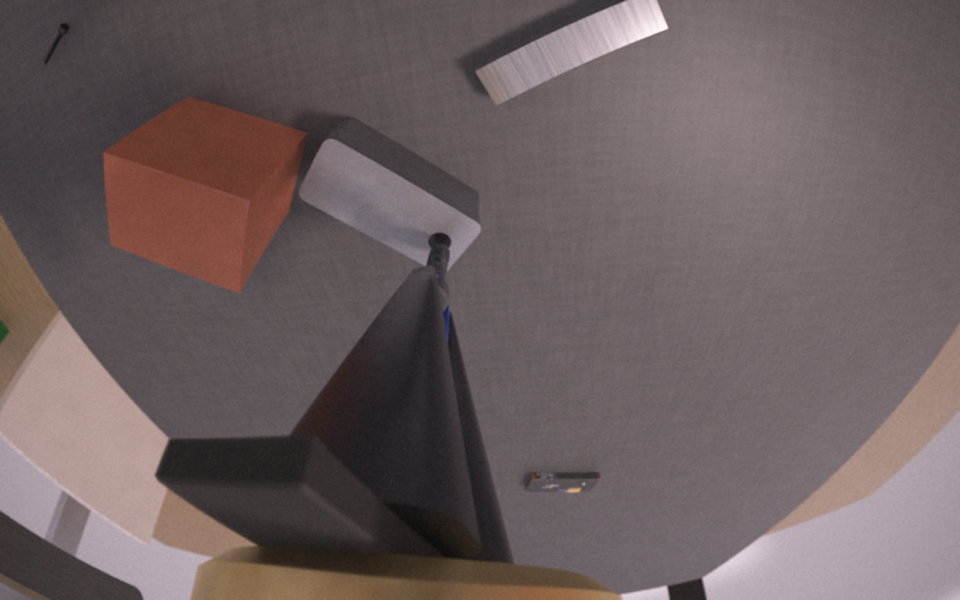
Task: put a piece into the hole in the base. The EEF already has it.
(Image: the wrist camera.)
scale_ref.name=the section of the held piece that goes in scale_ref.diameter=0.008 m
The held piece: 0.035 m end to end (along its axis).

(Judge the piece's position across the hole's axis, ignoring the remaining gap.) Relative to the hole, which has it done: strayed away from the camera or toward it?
away

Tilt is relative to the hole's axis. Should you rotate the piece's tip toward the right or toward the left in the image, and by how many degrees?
Toward the left, 4°

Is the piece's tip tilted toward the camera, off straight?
No.

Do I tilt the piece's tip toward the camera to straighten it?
Yes.

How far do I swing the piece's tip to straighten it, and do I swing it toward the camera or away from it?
9°, toward the camera
